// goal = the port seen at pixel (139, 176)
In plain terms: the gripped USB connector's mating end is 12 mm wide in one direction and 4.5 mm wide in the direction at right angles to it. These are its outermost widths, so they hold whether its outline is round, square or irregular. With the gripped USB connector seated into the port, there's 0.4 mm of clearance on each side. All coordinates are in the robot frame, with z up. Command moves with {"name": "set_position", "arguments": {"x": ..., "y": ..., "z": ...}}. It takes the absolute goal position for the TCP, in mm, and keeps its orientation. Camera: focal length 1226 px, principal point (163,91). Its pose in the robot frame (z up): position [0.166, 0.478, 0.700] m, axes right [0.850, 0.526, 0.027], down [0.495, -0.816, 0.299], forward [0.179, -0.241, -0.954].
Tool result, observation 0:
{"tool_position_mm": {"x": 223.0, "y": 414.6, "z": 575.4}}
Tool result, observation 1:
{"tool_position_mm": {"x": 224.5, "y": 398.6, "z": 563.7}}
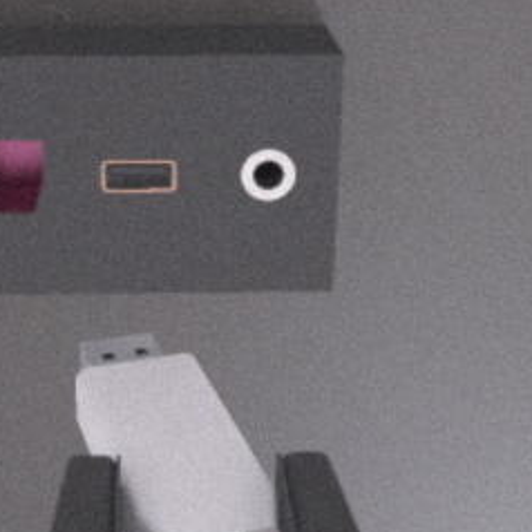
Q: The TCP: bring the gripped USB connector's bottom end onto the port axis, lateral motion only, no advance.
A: {"name": "set_position", "arguments": {"x": 219.5, "y": 414.4, "z": 563.7}}

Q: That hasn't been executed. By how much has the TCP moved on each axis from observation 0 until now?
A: {"x": 1.5, "y": -16.0, "z": -11.7}

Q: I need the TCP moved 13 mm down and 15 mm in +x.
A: {"name": "set_position", "arguments": {"x": 239.5, "y": 398.6, "z": 550.7}}
